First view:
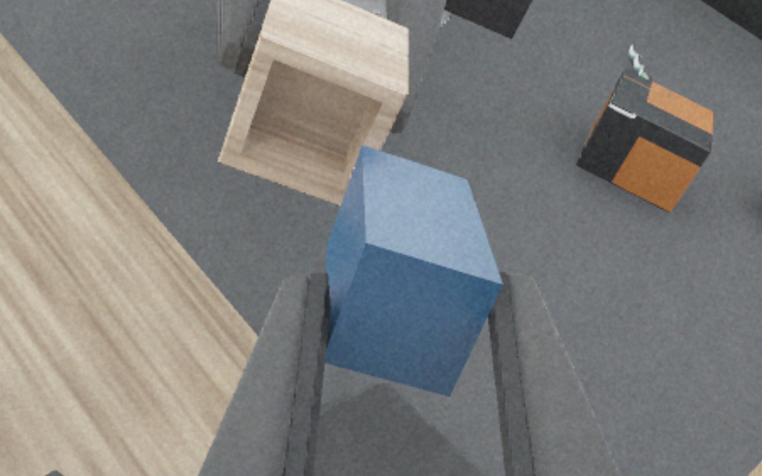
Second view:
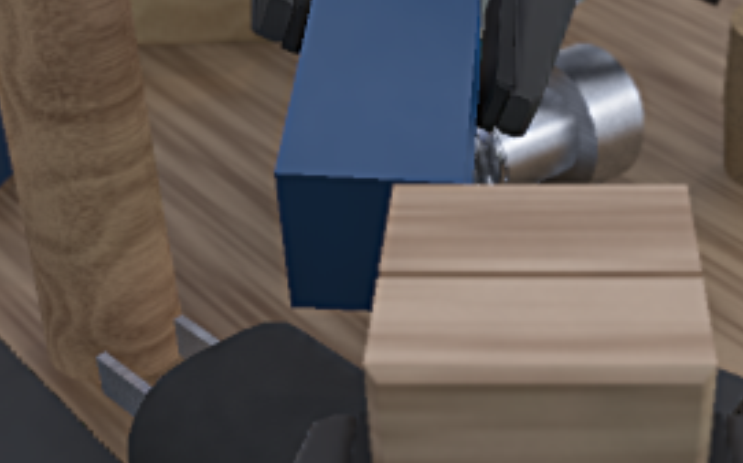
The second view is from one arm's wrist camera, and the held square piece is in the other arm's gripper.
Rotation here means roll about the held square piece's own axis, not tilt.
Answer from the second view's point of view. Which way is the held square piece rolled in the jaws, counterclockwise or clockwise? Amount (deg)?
Counterclockwise, 20 degrees
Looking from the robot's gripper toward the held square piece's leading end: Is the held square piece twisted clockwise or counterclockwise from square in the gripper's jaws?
Clockwise
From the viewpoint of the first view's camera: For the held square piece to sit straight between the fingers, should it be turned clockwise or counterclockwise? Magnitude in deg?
Counterclockwise, 20 degrees
